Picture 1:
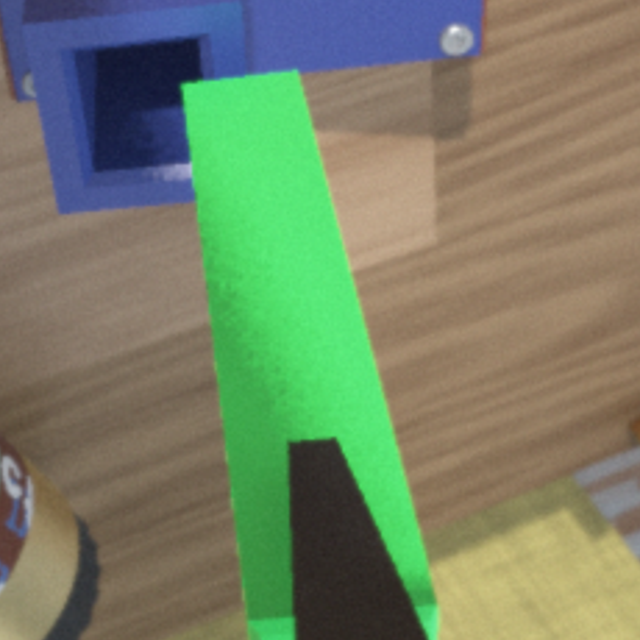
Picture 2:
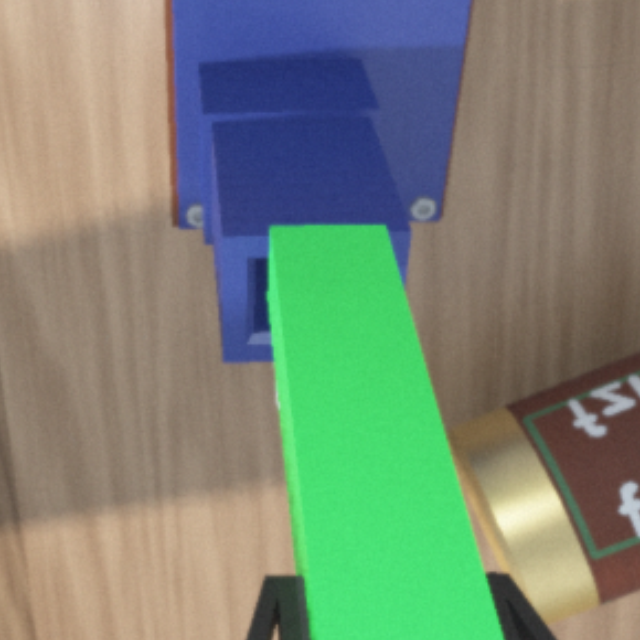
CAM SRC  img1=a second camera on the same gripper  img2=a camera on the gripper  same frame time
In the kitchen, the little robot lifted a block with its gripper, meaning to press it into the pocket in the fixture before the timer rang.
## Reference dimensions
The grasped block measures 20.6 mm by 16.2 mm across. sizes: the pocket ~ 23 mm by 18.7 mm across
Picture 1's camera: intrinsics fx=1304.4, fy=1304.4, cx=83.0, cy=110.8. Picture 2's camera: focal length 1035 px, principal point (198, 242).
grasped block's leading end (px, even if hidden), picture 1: (243, 133)
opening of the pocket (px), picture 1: (144, 114)
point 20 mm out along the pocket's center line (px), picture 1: (147, 198)
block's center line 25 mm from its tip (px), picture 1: (264, 242)
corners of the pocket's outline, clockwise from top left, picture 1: (72, 57), (199, 44), (212, 167), (93, 179)
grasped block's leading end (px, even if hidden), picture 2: (324, 259)
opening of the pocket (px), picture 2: (313, 300)
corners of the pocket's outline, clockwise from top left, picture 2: (256, 263), (375, 259), (367, 334), (254, 338)
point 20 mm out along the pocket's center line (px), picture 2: (327, 368)
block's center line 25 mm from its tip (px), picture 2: (340, 345)
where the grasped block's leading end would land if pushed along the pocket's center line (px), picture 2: (320, 239)
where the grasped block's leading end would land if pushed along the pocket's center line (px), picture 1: (240, 108)

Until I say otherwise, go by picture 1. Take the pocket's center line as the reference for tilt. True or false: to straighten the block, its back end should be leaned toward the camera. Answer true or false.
false

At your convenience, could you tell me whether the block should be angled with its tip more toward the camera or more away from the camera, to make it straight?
Toward

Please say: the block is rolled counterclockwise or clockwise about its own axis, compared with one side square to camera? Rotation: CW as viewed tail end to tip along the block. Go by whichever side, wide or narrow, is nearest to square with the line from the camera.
clockwise

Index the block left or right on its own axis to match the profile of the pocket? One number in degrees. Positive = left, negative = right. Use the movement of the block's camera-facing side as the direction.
0

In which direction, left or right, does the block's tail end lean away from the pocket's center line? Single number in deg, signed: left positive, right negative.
-1
